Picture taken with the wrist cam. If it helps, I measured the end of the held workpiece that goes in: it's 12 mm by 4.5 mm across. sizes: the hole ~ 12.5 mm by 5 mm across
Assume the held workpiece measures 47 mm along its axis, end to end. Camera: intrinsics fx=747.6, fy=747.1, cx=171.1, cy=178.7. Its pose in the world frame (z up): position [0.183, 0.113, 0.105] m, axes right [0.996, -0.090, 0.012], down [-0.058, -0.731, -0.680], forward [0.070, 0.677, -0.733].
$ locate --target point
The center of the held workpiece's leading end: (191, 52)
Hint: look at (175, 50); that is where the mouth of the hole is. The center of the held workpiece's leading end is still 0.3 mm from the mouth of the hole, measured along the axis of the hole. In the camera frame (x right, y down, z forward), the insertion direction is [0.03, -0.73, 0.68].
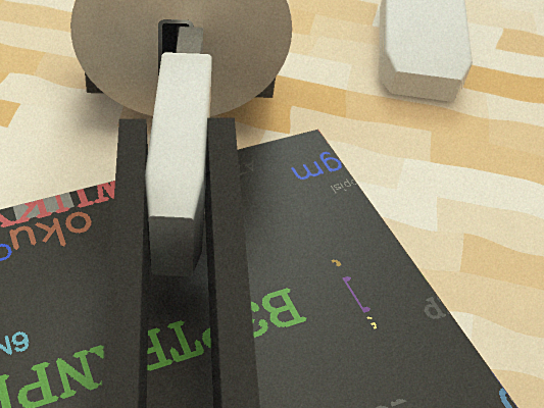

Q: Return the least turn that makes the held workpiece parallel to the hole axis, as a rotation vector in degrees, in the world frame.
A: [0, 0, 3]
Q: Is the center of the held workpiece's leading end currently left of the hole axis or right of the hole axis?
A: right
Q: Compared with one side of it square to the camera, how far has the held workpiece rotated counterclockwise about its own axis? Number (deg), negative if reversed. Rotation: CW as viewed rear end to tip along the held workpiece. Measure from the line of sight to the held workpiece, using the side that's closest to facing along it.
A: 4
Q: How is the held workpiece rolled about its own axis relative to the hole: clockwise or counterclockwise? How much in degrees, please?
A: counterclockwise, 1°
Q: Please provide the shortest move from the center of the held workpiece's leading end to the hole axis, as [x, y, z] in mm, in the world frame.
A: [-2.9, 0.3, 0.2]
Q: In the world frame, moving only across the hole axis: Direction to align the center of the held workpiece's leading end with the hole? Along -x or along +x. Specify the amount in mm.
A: -x, 2.9 mm
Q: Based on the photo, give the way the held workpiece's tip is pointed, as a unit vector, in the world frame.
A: [0.17, 0.99, 0.00]
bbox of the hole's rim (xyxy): [162, 22, 189, 76]
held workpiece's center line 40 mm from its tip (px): (175, 213)
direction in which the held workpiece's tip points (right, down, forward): [0.08, -0.73, 0.68]
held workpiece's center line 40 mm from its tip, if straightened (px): (188, 214)
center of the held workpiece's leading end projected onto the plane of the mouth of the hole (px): (191, 51)
